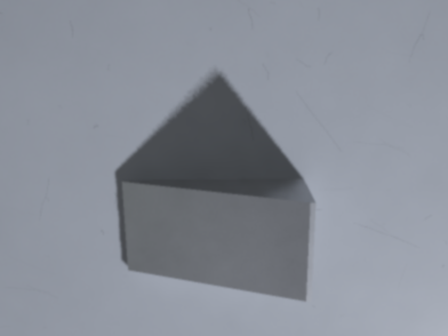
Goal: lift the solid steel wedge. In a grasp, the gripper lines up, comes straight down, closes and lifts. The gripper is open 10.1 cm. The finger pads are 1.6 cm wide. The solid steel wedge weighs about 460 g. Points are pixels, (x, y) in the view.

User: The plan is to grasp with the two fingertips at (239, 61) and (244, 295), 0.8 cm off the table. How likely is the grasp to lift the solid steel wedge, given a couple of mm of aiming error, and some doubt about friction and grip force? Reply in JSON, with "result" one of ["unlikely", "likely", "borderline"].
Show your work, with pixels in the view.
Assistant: Way in: clear.
The fingers overlap it by 1.9 cm from their tips.
Width at the pads: 4.0 cm
Once gripped, the pads press on it head-on.
Weight: about 460 g
Center of mass: (239, 233), 0.2 cm horizontally from the middle of where it's gripped
The pads can hold that.
Answer: {"result": "likely"}
